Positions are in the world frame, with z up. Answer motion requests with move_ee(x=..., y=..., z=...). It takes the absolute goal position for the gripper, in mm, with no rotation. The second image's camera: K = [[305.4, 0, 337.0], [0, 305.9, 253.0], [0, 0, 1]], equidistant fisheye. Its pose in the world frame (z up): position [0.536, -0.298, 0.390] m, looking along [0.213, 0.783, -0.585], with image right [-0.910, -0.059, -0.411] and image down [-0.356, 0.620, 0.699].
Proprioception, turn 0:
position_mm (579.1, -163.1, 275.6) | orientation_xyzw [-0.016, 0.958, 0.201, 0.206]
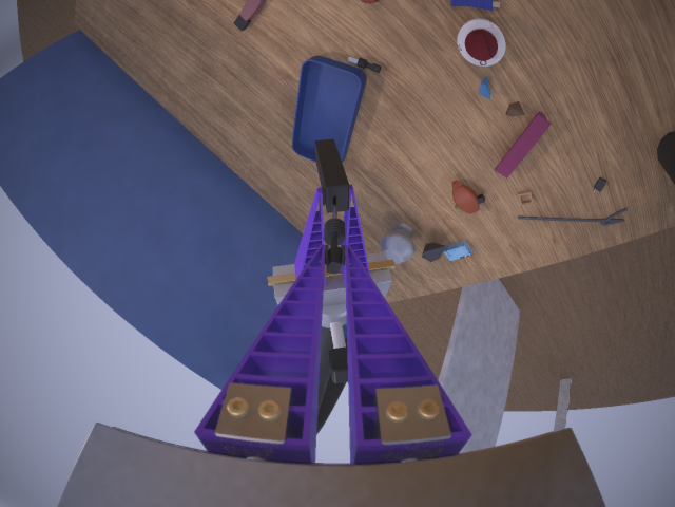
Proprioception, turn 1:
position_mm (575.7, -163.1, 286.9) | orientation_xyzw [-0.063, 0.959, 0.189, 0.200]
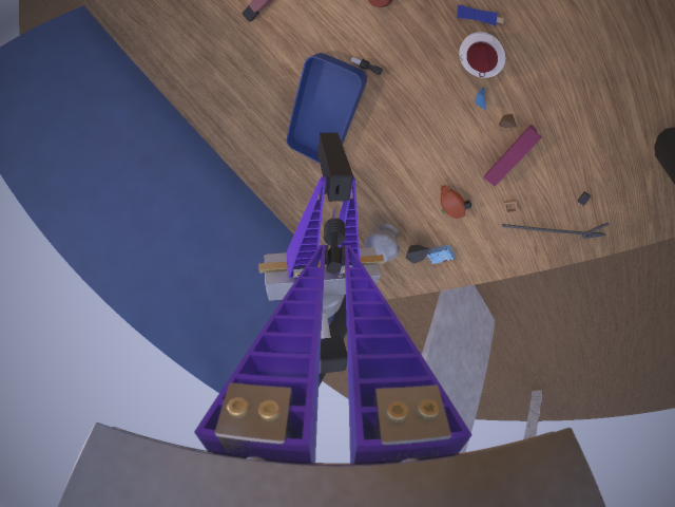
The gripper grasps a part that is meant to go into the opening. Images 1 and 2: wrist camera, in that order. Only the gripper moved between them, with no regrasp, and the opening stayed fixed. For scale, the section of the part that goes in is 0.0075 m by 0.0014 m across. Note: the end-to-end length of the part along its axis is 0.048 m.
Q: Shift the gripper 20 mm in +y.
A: move_ee(x=575.7, y=-143.1, z=286.9)

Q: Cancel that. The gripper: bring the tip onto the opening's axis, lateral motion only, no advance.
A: move_ee(x=571.8, y=-165.0, z=284.2)
